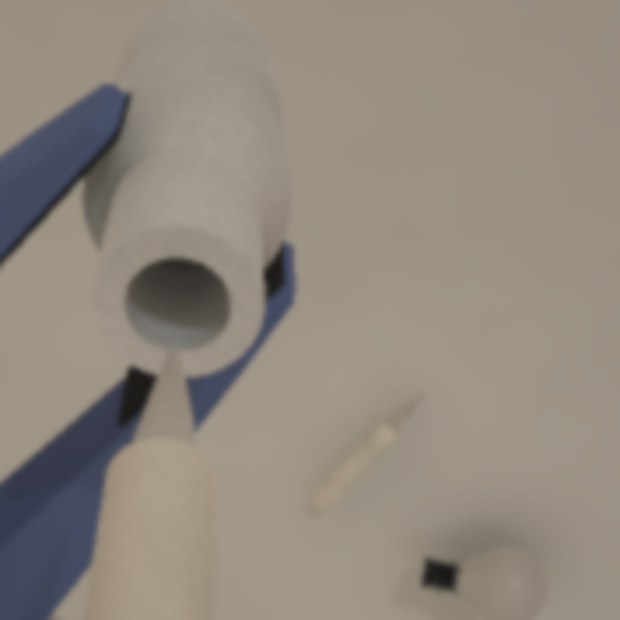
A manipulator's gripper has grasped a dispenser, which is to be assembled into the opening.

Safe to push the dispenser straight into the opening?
Yes. It's lined up and straight, so guide it straight in.
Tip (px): x=173, y=354
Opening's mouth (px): x=178, y=306
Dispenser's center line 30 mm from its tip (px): x=151, y=593
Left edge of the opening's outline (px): x=124, y=300
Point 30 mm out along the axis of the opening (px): x=159, y=507
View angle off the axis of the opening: 30°
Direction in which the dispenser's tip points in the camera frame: [-0.01, -0.62, 0.79]
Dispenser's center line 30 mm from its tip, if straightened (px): x=151, y=593
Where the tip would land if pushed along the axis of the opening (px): x=178, y=306
